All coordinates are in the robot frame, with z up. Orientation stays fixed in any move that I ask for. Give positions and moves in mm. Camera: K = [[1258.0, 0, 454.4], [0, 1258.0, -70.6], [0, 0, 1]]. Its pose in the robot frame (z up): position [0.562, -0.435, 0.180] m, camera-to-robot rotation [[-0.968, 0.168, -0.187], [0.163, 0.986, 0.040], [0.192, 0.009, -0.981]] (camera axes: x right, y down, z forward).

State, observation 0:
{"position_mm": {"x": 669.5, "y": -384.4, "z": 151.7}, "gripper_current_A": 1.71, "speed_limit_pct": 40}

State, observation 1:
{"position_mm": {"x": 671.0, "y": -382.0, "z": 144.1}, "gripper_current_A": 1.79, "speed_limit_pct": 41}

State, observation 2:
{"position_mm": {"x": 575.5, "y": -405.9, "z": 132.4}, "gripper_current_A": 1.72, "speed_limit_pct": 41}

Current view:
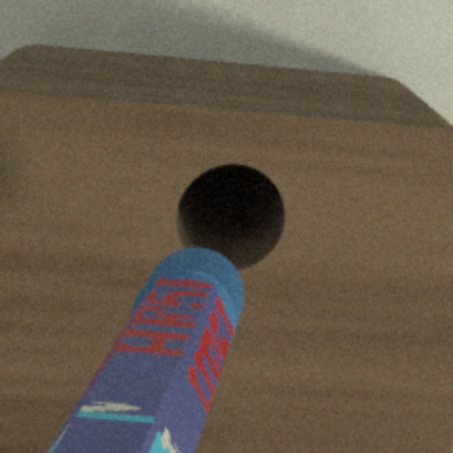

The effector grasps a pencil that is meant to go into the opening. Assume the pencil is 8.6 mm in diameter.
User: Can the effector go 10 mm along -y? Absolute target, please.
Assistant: {"x": 575.5, "y": -415.9, "z": 132.4}
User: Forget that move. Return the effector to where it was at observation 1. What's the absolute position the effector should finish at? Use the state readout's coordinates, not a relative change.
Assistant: {"x": 671.0, "y": -382.0, "z": 144.1}
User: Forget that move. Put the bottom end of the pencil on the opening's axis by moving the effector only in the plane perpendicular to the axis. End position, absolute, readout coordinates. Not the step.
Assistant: {"x": 571.8, "y": -407.2, "z": 132.4}
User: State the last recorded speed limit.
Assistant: 41%
